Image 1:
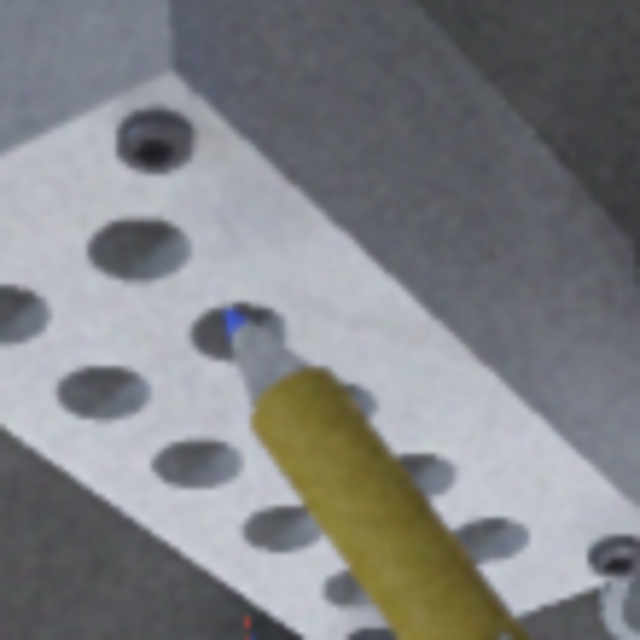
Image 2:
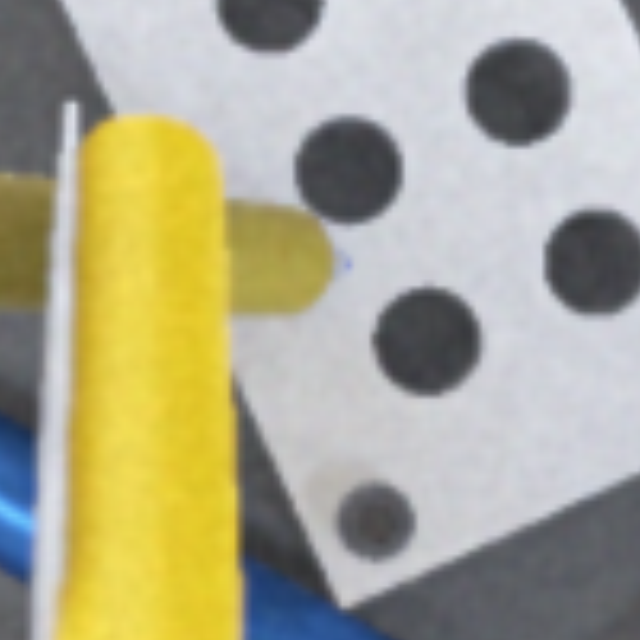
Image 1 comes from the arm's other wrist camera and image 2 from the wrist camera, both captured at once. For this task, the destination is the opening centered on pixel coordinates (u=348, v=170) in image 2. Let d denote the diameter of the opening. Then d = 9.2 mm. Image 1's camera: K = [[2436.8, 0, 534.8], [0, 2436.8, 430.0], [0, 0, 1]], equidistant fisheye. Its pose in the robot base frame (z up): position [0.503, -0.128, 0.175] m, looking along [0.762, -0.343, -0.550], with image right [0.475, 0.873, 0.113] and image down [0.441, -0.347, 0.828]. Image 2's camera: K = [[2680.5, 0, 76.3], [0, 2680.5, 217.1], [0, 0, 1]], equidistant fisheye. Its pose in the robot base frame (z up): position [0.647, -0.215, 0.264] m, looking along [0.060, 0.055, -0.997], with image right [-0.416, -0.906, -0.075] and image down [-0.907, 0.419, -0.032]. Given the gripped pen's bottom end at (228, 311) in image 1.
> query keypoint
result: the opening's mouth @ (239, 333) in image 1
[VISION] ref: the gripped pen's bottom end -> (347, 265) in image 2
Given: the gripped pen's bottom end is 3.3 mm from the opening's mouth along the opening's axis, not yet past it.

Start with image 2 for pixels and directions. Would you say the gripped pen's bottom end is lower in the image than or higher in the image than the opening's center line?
lower
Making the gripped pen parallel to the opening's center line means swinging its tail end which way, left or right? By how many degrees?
right, 26°
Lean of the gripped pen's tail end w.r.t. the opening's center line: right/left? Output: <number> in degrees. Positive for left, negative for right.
26
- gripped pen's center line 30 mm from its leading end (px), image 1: (404, 556)
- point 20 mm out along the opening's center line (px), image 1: (249, 519)
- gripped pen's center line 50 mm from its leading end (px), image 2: (20, 243)
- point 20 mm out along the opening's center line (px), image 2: (356, 157)
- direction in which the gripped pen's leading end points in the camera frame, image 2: [0.51, 0.04, 0.86]
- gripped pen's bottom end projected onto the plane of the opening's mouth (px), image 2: (346, 265)
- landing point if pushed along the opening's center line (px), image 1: (227, 282)
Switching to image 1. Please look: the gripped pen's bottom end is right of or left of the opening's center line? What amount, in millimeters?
left, 1 mm
